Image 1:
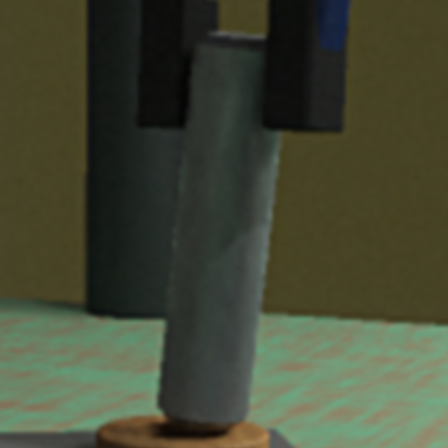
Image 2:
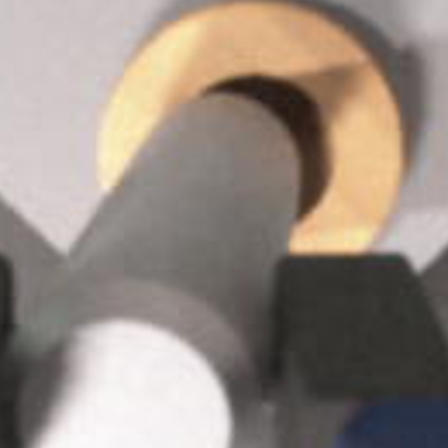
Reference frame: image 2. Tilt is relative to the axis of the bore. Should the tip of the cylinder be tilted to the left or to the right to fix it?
The tip should be tilted to the left.

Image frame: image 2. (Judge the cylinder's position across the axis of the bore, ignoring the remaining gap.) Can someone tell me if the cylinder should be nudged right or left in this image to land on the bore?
It should be nudged right.

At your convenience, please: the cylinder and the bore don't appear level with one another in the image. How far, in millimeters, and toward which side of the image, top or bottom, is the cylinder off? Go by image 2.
Toward the bottom, 1.0 mm
